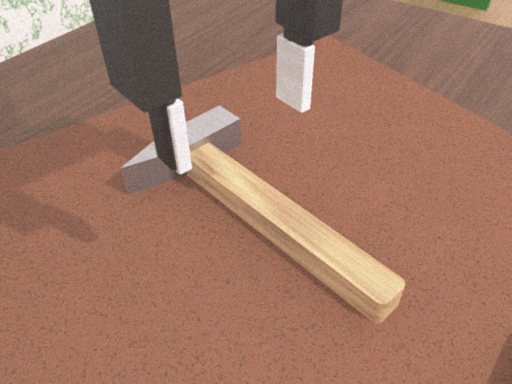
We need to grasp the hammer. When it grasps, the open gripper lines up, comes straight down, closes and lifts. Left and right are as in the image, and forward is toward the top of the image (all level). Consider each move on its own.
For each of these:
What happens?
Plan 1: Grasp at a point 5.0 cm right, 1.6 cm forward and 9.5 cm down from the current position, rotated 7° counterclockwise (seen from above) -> It swings in the fingers, since they grip too far from its center of mass.
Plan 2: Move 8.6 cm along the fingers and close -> A finger hits the hammer on the way in.
